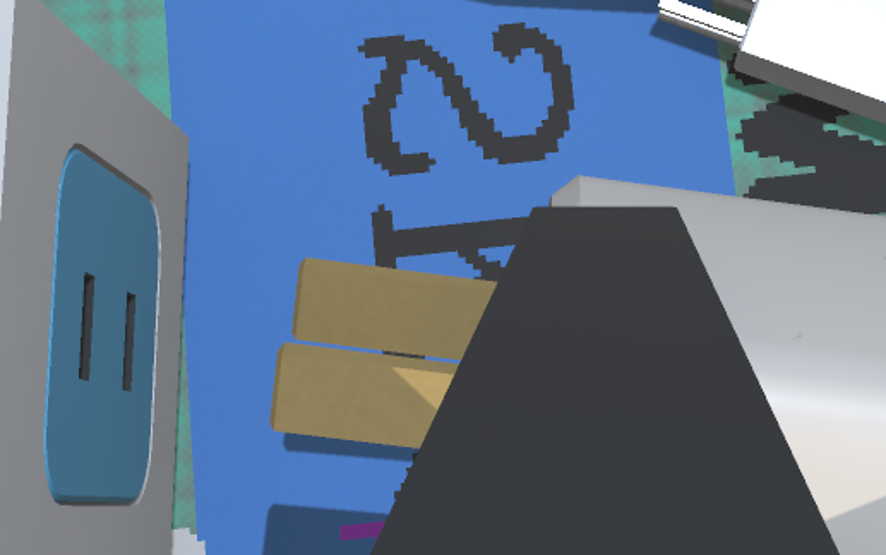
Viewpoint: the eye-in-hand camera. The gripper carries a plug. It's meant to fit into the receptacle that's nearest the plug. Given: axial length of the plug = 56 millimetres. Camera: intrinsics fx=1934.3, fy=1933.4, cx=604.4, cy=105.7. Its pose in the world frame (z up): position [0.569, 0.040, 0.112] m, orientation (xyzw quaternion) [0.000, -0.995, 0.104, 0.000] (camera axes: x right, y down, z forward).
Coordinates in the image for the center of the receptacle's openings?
(108, 334)
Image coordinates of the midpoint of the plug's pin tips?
(285, 340)
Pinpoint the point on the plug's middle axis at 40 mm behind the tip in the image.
(824, 407)
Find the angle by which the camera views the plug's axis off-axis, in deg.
87°
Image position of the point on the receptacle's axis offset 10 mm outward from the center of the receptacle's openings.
(241, 334)
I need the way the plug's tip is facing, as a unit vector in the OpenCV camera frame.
[-0.99, -0.14, -0.09]
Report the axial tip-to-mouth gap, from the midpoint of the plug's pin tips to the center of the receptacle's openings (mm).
14 mm
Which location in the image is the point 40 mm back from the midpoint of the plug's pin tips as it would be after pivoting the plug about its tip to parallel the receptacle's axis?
(836, 340)
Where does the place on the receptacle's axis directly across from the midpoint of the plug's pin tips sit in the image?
(298, 334)
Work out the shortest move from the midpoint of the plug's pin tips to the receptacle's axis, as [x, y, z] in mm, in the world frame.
[0.0, -0.9, -5.8]
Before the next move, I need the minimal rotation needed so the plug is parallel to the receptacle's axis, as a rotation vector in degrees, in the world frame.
[0, 7, 7]
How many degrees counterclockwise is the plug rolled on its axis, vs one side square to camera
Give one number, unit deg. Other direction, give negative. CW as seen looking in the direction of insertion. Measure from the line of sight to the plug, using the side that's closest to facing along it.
+31
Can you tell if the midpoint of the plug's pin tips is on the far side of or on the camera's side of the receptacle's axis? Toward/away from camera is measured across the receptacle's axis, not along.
Camera's side
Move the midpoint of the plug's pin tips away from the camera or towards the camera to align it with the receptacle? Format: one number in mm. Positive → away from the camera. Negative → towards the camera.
+6
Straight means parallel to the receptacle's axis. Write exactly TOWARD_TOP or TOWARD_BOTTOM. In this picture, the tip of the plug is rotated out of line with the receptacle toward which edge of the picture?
TOWARD_TOP
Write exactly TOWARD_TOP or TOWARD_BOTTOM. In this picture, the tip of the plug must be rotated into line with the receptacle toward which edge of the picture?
TOWARD_BOTTOM
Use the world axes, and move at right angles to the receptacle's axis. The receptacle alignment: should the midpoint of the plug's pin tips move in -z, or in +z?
-z
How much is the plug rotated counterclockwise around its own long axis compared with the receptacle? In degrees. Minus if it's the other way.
+35
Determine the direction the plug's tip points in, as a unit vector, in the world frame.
[0.99, -0.11, 0.11]
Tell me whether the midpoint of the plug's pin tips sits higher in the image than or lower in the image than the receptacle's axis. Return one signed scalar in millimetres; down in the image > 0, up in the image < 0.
0
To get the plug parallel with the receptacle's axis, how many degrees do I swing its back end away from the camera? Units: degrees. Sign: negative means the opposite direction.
-6
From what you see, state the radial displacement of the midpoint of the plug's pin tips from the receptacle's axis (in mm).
6 mm
